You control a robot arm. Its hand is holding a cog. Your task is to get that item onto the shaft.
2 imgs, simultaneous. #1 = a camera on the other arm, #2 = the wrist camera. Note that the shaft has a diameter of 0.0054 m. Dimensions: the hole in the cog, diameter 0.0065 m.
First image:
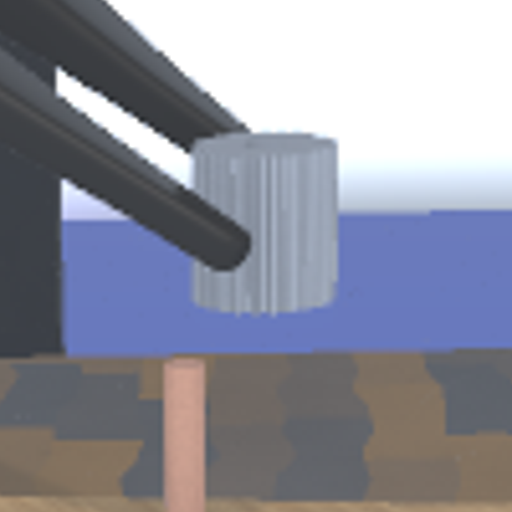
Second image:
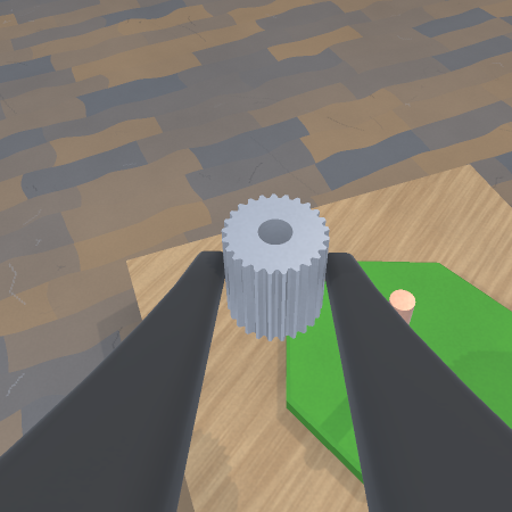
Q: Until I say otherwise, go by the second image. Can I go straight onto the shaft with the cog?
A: Not yet. Shift the cog 26.5 mm right and 7.3 mm away from the camera. Then guide it straight on.
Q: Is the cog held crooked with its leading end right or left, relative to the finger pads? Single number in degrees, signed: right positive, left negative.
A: 0
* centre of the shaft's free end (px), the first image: (183, 364)
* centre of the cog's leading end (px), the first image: (264, 297)
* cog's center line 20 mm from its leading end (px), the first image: (264, 153)
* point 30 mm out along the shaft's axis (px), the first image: (181, 135)
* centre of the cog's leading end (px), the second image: (274, 300)
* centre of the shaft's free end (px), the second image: (402, 299)
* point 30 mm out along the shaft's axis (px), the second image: (429, 200)
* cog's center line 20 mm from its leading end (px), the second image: (275, 236)
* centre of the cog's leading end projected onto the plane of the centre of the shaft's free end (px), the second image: (274, 307)
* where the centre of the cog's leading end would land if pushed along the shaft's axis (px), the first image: (264, 314)
